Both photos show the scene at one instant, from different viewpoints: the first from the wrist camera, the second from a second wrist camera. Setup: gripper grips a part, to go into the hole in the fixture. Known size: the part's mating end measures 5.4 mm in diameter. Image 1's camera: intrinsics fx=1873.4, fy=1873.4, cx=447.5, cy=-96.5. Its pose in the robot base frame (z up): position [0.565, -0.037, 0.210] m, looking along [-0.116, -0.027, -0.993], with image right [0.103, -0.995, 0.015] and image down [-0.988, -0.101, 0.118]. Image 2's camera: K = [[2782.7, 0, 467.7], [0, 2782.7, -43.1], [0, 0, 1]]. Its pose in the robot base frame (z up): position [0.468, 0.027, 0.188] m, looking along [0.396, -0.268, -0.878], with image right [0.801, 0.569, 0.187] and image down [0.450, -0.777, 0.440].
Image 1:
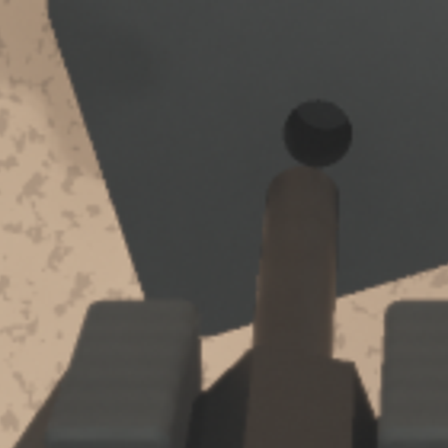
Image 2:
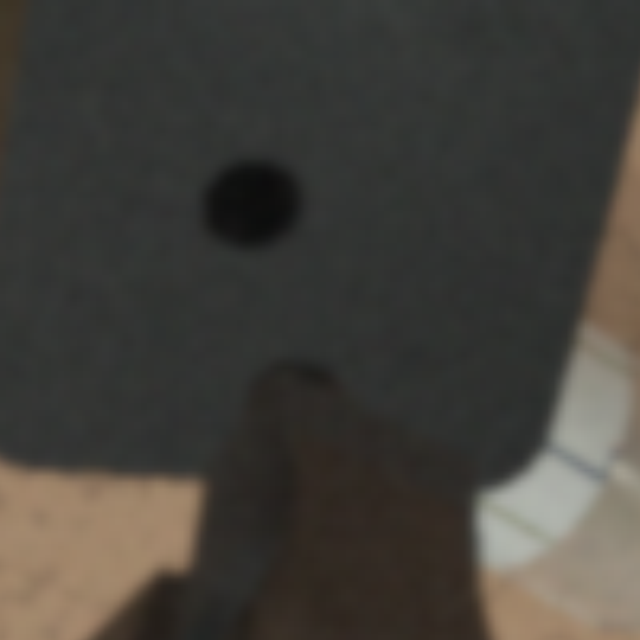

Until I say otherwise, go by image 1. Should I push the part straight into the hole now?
Not yet. Tilt the part's tail end 18 deg toward the top of the picture, pivoting on its tip. Then guide it straight in.
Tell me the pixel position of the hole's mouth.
(317, 133)
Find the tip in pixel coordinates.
(303, 197)
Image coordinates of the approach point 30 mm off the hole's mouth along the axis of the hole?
(294, 239)
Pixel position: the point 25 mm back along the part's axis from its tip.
(287, 423)
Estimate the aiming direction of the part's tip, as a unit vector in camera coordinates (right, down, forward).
[-0.03, -0.42, 0.91]
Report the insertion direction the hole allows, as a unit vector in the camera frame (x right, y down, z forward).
[-0.02, -0.12, 0.99]
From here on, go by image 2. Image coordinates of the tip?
(300, 409)
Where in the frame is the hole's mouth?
(252, 204)
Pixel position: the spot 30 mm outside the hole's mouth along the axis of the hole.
(328, 538)
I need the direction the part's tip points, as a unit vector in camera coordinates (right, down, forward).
[0.09, -0.32, 0.94]
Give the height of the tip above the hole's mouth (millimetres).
20 mm
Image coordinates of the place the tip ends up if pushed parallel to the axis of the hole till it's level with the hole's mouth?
(252, 204)
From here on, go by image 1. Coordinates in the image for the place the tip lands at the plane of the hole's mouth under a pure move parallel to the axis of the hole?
(317, 133)
